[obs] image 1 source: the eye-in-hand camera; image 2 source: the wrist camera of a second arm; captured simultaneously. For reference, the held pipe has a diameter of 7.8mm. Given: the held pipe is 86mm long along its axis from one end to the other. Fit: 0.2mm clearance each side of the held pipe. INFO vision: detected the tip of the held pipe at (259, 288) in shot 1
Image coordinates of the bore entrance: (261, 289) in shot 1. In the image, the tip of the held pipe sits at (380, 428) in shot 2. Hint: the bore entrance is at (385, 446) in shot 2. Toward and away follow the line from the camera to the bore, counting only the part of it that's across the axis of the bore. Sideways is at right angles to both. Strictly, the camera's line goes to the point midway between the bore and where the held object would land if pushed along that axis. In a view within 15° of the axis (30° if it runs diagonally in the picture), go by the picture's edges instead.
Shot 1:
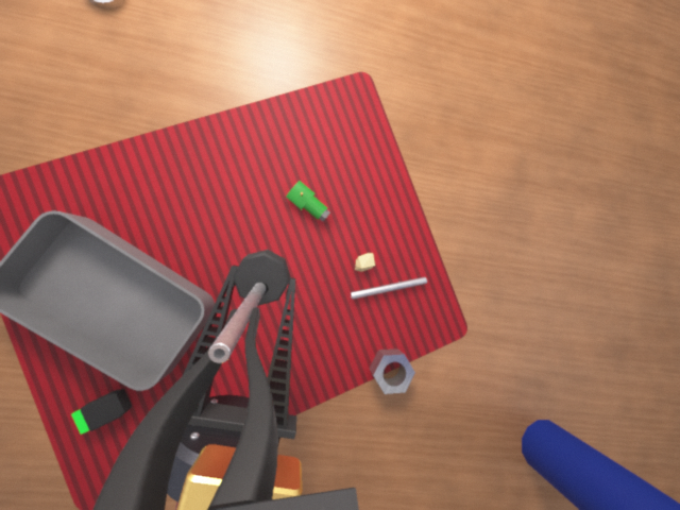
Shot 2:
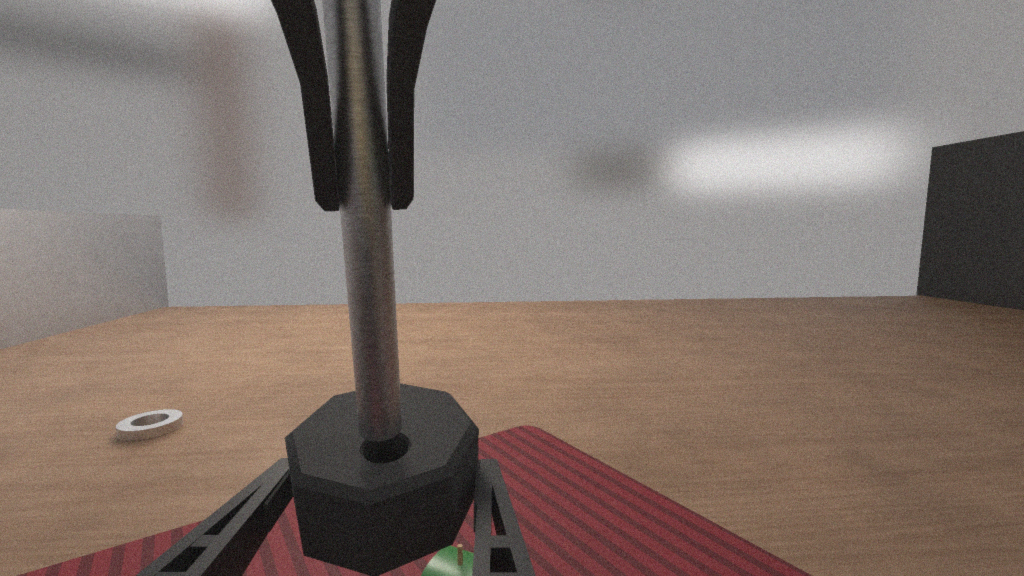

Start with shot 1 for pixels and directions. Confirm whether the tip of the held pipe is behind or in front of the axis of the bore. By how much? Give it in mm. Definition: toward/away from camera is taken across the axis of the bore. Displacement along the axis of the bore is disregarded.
in front, 1.0 mm

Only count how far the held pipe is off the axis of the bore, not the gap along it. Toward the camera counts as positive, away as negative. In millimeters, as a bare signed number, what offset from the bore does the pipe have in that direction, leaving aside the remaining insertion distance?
1.0
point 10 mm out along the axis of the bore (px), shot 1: (259, 293)
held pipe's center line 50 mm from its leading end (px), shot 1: (242, 316)
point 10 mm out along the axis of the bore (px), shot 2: (382, 399)
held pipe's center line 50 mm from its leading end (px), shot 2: (361, 147)
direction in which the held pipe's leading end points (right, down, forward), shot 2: [-0.03, 0.95, 0.33]
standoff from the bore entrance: 3.0 mm
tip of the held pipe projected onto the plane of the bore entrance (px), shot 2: (381, 441)
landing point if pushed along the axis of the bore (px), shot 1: (260, 286)

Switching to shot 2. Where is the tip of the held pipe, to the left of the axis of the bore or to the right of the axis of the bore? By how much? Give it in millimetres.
left, 0.7 mm

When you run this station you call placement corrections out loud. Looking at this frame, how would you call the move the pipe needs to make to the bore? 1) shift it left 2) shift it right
2
